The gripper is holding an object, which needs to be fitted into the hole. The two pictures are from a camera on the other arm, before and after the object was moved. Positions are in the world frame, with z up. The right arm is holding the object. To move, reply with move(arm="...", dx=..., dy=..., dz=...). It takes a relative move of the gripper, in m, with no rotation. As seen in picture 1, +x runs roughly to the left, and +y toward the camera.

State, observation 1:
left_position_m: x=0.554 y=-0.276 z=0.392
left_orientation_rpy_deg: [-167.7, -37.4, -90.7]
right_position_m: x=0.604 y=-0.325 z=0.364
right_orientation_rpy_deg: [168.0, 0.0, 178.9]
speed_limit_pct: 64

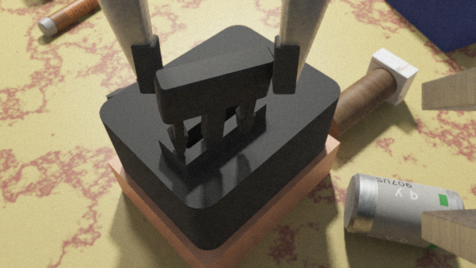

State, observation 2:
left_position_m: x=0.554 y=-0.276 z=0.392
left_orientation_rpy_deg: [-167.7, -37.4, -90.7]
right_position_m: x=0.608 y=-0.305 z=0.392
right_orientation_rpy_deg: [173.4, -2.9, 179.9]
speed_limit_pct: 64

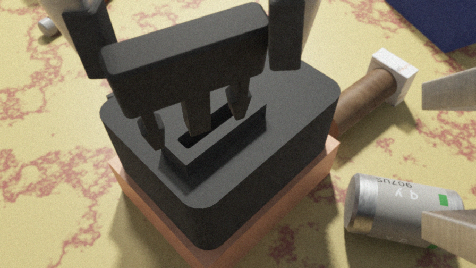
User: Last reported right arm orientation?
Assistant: [173.4, -2.9, 179.9]

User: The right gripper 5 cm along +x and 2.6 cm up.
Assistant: move(arm="right", dx=0.050, dy=0.000, dz=0.026)
